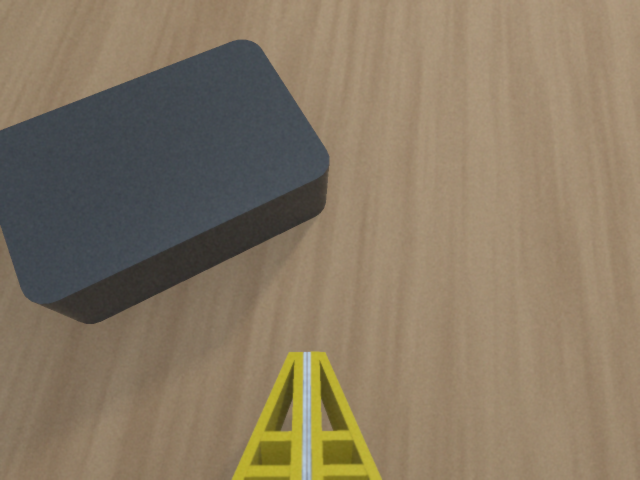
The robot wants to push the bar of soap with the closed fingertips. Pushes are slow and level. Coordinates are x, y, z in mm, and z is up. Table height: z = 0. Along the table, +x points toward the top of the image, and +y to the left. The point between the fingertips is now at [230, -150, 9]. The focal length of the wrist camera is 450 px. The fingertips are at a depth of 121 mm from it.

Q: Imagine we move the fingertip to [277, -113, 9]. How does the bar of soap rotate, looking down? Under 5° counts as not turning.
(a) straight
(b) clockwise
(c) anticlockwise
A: a

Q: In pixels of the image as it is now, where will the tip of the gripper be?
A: [189, 208]

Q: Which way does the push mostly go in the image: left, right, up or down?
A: up

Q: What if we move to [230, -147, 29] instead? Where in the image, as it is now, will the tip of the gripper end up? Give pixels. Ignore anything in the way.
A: [297, 359]

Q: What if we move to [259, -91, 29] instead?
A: [72, 238]
